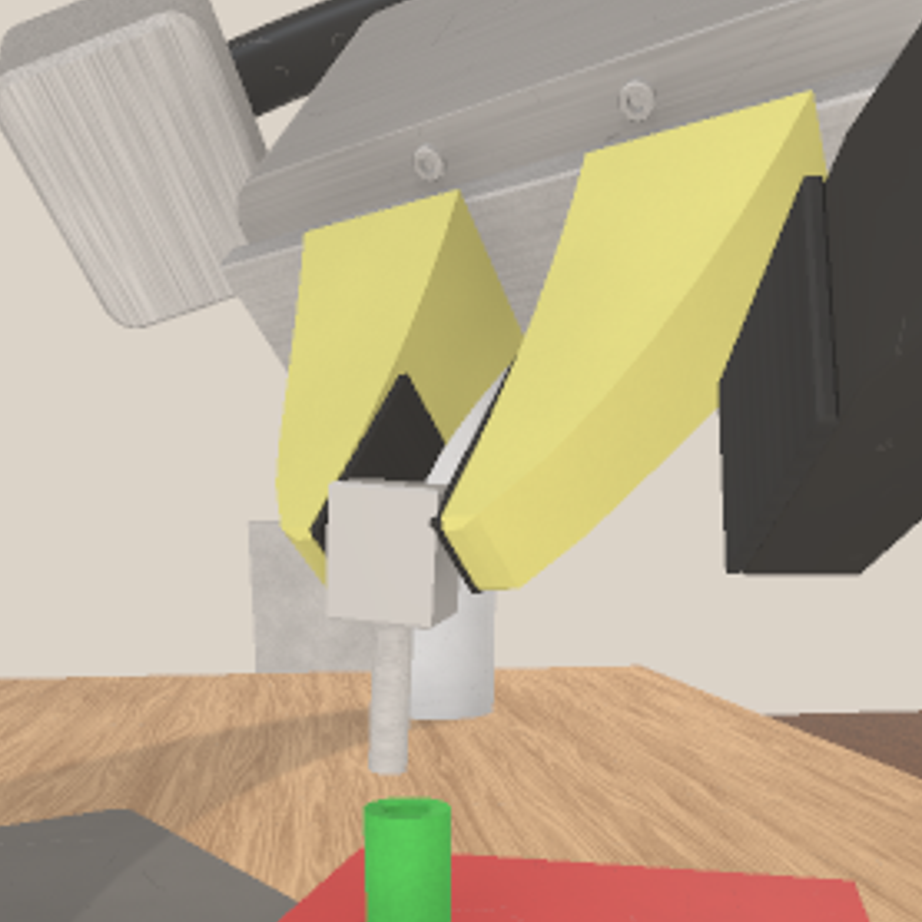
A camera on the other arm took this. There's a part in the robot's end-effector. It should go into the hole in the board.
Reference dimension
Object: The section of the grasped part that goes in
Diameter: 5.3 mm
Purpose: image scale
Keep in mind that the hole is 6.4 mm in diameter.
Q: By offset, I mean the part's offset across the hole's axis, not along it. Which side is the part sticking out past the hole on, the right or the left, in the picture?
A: left
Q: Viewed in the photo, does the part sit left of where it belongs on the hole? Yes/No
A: Yes
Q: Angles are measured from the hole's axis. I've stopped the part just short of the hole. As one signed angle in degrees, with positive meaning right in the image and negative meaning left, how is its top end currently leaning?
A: 3.5°
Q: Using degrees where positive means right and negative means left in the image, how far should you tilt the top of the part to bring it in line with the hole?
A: -3.5°
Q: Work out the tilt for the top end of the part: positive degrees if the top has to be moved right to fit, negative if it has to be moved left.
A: -3.5°
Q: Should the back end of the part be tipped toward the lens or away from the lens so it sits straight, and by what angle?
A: Away from the lens, 4.9°
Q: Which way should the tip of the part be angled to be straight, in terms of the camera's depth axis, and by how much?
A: Toward the camera, 4.9°
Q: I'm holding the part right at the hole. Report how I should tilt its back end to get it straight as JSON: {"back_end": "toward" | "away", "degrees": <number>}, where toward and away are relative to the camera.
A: {"back_end": "away", "degrees": 4.9}
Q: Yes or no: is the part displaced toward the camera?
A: No
